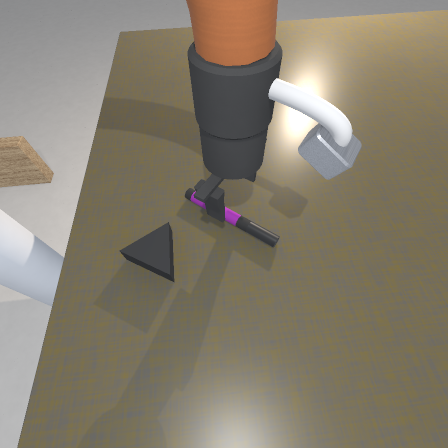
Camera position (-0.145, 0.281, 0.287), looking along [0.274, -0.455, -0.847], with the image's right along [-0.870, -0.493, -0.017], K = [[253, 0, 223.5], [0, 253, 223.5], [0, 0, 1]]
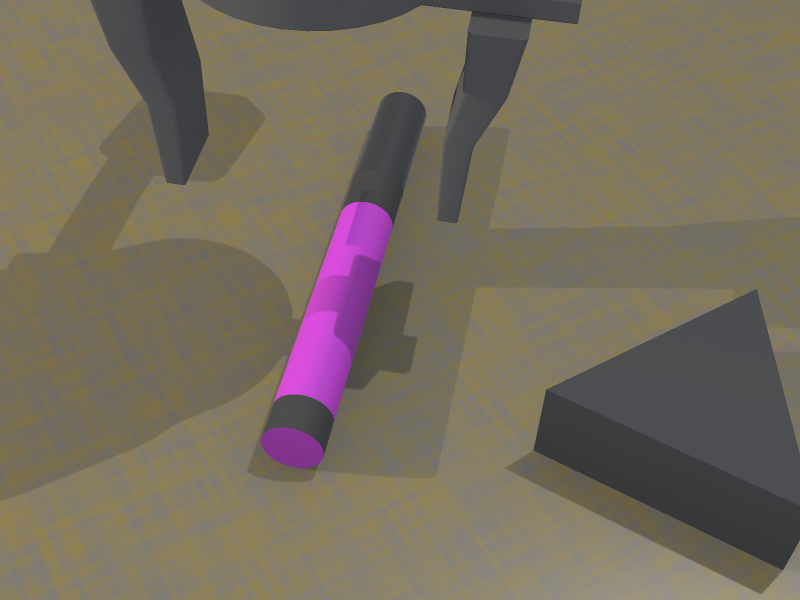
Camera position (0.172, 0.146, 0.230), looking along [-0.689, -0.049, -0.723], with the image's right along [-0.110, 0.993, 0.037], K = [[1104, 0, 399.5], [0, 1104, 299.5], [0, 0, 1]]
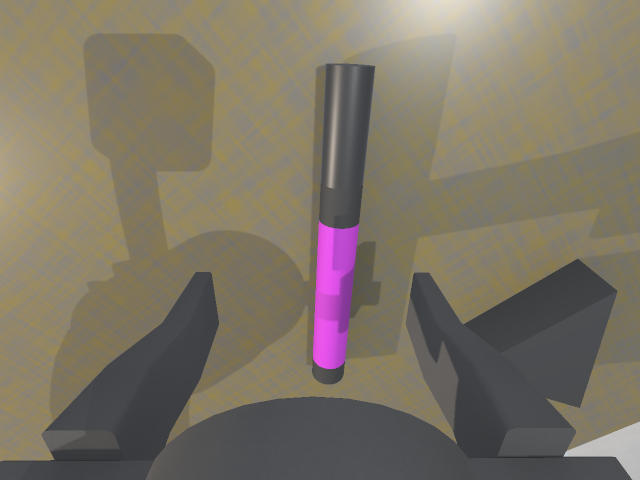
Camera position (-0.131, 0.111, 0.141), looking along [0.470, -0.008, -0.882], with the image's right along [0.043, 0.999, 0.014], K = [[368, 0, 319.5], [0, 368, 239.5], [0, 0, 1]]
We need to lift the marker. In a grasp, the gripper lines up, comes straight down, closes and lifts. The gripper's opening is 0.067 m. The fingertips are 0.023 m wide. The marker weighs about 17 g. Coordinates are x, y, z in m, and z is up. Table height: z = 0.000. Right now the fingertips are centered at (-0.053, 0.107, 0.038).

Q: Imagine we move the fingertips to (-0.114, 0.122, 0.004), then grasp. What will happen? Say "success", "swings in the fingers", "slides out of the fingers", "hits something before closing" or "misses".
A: success
